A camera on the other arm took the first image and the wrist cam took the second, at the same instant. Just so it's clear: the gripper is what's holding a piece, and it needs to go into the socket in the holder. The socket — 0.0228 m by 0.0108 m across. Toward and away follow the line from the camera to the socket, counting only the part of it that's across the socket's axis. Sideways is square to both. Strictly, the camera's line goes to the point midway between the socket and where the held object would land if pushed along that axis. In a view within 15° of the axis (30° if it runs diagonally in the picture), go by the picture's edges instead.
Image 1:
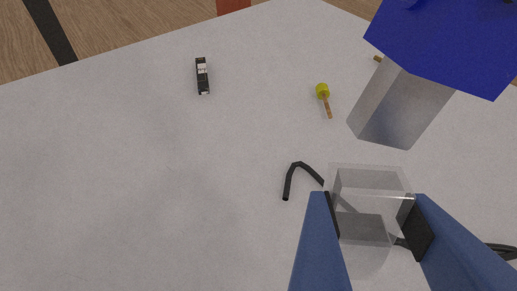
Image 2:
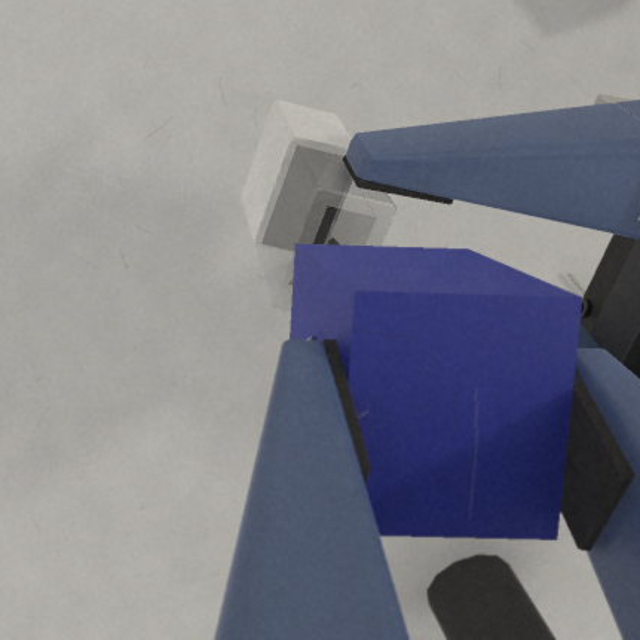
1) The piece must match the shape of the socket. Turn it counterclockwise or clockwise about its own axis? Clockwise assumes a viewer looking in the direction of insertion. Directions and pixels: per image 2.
clockwise

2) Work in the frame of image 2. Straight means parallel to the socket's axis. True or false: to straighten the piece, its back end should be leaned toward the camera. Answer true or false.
false

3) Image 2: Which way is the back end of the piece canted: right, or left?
It's canted right.

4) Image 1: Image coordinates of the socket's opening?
(370, 178)

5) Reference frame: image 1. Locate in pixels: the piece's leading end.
(376, 136)

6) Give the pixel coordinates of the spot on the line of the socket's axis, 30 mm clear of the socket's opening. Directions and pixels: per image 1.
(393, 110)

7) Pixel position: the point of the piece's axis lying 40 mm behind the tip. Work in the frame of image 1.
(452, 26)

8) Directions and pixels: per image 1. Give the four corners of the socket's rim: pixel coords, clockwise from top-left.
(337, 167), (395, 171), (404, 191), (342, 186)

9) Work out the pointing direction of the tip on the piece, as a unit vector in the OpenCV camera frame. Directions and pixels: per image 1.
[-0.34, 0.78, 0.53]

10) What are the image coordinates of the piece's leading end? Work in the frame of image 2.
(333, 303)

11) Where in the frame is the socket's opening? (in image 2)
(333, 258)

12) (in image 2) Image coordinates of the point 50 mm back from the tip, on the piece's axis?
(425, 387)

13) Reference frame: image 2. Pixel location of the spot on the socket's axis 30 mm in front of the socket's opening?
(369, 338)

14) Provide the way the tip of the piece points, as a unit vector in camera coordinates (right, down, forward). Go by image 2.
[-0.02, -0.13, 0.99]

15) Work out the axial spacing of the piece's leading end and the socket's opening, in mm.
17.3 mm

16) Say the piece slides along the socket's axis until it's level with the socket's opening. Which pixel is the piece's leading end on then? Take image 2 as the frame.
(316, 260)

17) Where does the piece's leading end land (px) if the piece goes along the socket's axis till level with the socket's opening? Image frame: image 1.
(364, 172)

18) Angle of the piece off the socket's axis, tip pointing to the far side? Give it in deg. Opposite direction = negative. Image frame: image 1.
-11

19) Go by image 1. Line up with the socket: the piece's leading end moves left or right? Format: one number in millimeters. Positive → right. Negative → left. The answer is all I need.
2.6
